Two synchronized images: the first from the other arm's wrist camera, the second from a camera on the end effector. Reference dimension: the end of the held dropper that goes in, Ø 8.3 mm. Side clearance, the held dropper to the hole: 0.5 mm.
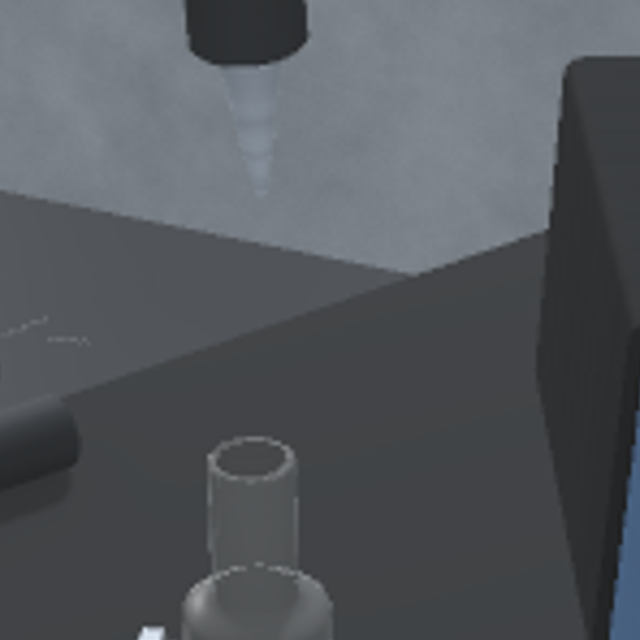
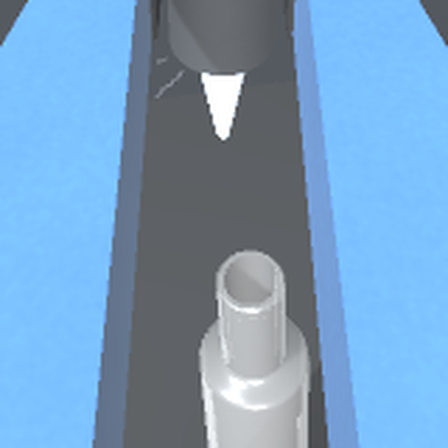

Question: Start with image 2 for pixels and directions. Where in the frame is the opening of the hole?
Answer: [250, 279]
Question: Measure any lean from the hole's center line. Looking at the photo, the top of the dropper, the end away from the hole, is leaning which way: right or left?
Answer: right
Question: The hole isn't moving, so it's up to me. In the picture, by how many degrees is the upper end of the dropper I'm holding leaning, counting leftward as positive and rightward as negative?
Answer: -2°
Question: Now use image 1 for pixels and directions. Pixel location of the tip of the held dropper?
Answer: [261, 193]
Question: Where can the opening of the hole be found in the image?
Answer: [251, 459]
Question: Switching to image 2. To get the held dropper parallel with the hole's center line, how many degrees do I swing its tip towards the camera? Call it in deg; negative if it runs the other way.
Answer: 2
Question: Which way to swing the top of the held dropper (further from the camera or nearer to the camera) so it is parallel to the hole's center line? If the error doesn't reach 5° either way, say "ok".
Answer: ok
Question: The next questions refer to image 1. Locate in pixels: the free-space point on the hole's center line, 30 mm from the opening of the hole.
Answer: [243, 257]
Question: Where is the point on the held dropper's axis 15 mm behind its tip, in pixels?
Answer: [252, 83]
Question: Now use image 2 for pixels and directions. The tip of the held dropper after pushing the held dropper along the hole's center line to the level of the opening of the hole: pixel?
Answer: [232, 283]
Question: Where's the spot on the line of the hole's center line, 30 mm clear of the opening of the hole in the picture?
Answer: [244, 164]
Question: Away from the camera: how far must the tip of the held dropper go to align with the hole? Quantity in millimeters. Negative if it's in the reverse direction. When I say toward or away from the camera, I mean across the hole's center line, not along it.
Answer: 0.5
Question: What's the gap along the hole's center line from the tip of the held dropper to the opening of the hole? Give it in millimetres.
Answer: 38.0 mm
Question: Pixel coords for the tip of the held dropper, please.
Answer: [223, 133]
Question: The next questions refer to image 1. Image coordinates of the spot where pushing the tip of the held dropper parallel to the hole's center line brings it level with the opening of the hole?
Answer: [270, 451]
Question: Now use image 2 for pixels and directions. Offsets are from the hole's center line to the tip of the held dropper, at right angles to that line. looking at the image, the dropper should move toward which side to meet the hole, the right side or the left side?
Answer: the right side
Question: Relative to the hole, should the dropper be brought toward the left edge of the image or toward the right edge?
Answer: It should be brought toward the right edge.
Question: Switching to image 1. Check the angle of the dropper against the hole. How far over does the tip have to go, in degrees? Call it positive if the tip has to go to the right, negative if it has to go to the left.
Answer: -3°
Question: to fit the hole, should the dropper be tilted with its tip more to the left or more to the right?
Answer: left
